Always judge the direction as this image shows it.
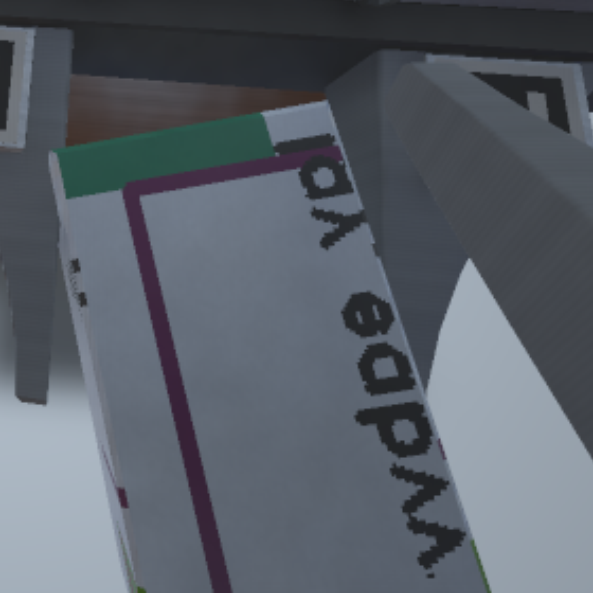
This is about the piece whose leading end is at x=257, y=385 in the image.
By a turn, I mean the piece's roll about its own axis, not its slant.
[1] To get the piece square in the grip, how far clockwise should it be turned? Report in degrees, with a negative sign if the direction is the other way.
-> 15
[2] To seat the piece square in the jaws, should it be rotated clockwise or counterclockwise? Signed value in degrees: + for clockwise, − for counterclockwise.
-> 15
